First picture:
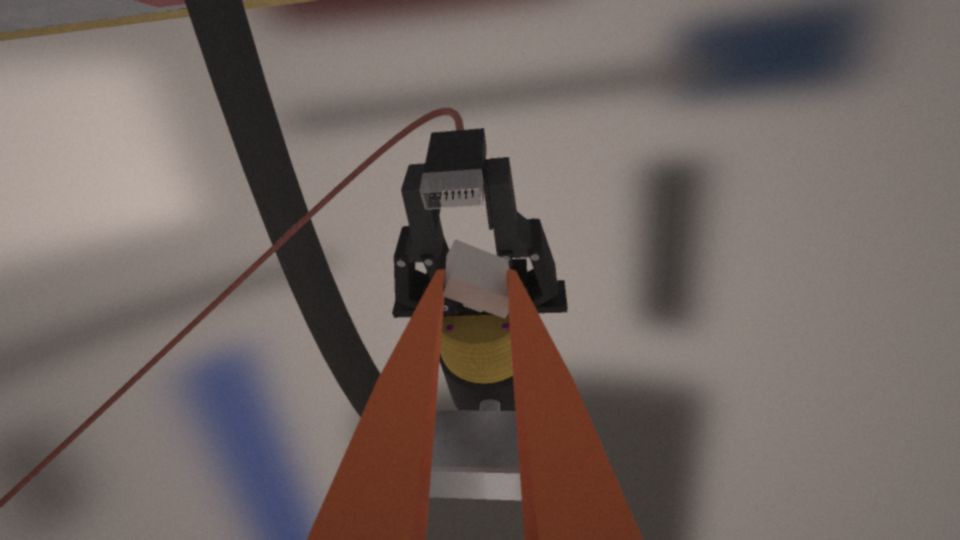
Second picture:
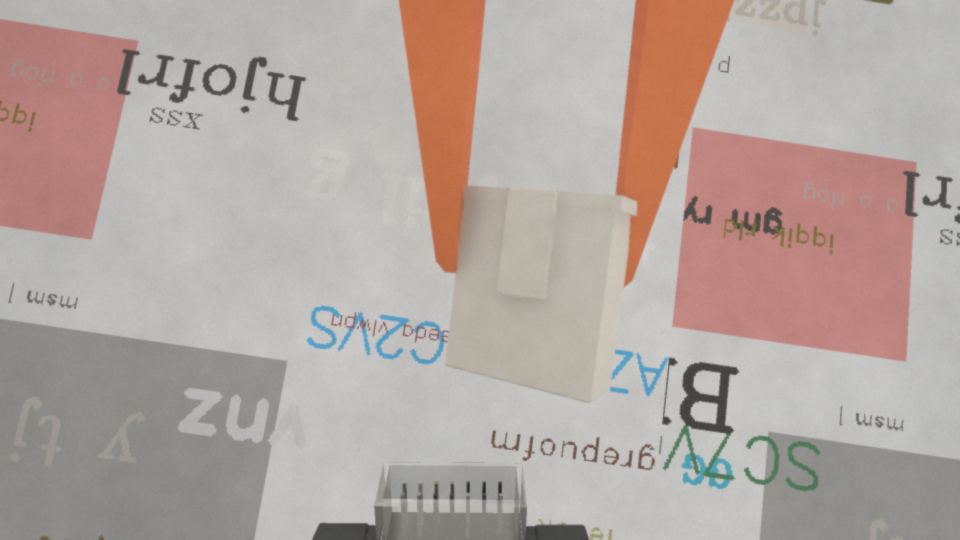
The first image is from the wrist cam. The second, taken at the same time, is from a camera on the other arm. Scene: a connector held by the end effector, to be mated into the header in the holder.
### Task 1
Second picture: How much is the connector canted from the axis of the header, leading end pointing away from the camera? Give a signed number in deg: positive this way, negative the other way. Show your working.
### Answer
If it were straight, the connector would be seen about 58° from end-on
It's seen about 76° from end-on
Its rear end leans 76 - 58 = 18° away from the camera, so its leading end points towards the camera
=> -18
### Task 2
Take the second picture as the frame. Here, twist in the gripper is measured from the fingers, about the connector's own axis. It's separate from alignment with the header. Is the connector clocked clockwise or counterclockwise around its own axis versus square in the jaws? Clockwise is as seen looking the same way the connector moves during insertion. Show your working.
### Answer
Across its leading end, its midline runs from (459, 362) to (600, 398)
Square in the fingers, that would run from (447, 368) to (603, 390)
So it's rolled about 25° clockwise
=> clockwise
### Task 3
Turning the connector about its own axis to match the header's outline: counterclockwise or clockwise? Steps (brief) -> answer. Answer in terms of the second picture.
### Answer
Across its leading end, its midline runs from (459, 362) to (600, 398)
Matched to the header, that would run from (446, 370) to (602, 387)
So it's rolled about 32° clockwise
=> counterclockwise
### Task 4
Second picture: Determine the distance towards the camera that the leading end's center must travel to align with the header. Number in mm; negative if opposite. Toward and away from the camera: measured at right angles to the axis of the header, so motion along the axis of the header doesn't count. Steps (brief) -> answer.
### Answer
The second picture: leading end at (524, 379), header at (451, 481)
The first picture: leading end at (477, 257), header at (451, 199)
Let g be the gap along the axis, d the offset away from the second picture's camera, and s the offset to the right in the second picture
s ≈ 11.9 mm
In the second picture it looks 14.5 mm out along the axis: 0.75 g + 0.66 d - 0.05 s = 14.5
In the first picture it looks 22.3 mm out along the axis: 0.67 g - 0.72 d - 0.18 s = 22.3
Solving: g = 27.5 mm, d = -8.4 mm
=> -8.4
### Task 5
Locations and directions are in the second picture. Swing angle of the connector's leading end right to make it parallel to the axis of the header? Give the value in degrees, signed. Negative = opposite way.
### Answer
6
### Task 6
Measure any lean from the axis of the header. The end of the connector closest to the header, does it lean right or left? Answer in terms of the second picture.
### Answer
It leans left.
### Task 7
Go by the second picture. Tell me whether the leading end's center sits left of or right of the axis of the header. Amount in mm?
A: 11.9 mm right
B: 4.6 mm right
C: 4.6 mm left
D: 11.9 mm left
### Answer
A
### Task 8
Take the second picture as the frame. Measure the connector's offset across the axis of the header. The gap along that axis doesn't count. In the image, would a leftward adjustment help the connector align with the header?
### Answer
Yes
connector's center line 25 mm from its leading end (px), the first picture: (479, 292)
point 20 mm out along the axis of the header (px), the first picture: (447, 231)
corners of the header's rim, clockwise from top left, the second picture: (389, 465), (516, 466), (519, 500), (382, 499)
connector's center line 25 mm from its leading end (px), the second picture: (545, 216)
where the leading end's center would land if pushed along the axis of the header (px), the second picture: (518, 518)
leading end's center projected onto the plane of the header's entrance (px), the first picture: (480, 211)
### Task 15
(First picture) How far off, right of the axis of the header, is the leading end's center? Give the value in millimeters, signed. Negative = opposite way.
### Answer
13.2
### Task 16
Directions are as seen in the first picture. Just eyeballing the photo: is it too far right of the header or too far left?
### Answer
It's too far right.
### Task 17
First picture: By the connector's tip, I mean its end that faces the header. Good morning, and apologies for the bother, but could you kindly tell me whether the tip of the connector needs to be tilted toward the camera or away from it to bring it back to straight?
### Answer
Toward
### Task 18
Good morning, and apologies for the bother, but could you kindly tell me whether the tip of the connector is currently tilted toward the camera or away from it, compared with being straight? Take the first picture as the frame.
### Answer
Away
